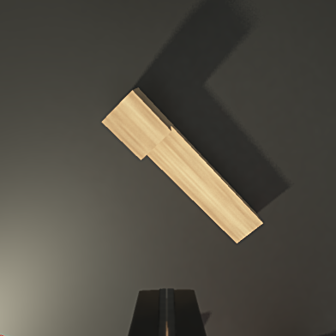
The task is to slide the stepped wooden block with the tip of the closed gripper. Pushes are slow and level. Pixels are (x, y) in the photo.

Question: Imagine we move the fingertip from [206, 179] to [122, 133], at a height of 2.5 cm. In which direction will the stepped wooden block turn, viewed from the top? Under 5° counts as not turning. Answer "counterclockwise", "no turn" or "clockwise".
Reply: no turn
